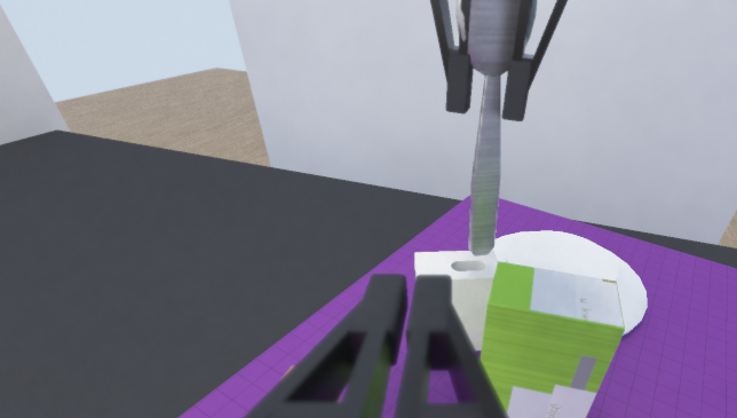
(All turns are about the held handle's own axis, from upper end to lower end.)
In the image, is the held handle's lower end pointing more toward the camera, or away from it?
Away

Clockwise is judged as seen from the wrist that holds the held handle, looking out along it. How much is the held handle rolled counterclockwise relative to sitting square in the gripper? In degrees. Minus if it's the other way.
+26

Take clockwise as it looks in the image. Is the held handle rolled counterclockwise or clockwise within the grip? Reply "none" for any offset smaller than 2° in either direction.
Counterclockwise
